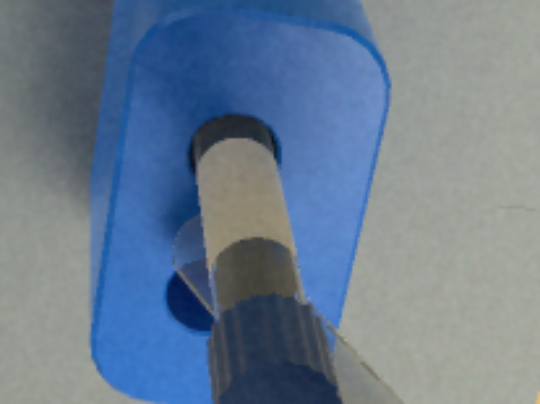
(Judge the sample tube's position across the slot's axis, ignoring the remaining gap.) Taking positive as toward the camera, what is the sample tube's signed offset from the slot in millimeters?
+8.1 mm
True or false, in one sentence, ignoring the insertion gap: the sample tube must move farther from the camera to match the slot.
True, it must move farther from the camera.
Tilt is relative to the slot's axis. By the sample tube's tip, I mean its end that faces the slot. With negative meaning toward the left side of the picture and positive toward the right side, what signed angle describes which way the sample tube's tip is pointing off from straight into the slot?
-19°
